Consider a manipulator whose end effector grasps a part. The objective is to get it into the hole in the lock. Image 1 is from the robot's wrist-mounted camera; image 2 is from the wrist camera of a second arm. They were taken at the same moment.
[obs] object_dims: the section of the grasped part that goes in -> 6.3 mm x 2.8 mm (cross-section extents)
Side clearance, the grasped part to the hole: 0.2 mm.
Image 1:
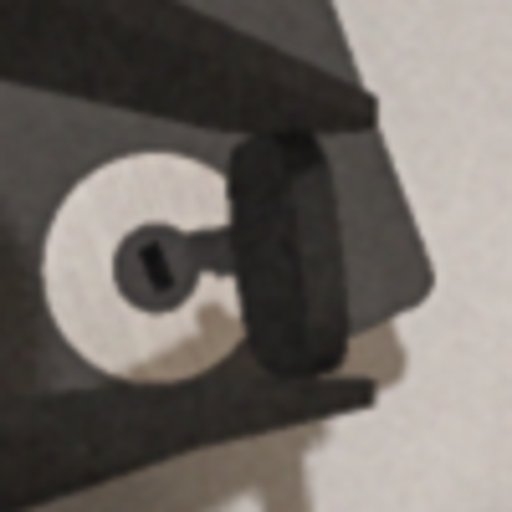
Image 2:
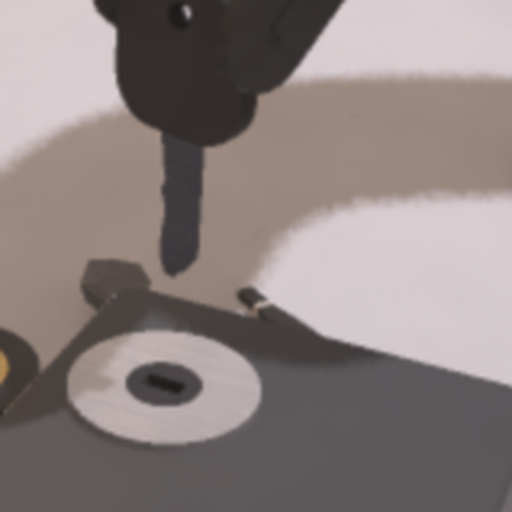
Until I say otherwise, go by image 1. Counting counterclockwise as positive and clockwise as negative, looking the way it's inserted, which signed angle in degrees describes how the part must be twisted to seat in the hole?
15.8°
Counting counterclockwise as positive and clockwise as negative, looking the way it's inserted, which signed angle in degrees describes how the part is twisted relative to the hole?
-15.8°
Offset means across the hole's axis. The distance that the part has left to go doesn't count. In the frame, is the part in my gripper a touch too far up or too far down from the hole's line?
up
